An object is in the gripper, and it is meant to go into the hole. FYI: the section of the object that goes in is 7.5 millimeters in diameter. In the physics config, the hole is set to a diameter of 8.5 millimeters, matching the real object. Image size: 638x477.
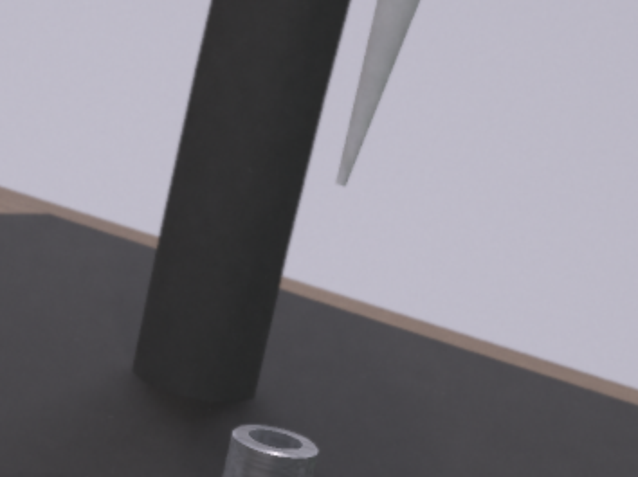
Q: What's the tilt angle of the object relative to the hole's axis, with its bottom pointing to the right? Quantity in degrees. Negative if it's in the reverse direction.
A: -4
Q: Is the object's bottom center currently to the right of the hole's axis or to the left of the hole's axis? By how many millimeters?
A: Right, 1.0 mm
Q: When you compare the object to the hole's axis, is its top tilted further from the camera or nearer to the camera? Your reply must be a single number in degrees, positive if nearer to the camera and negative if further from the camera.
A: -5
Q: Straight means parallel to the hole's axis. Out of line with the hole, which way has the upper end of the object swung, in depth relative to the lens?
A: Away from the lens
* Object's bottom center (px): (340, 185)
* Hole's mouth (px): (275, 439)
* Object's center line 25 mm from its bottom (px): (393, 16)
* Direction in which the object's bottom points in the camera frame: [-0.28, 0.95, 0.15]
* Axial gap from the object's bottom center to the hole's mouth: 39.9 mm
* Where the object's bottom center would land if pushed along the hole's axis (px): (282, 441)
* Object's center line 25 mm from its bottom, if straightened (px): (380, 11)
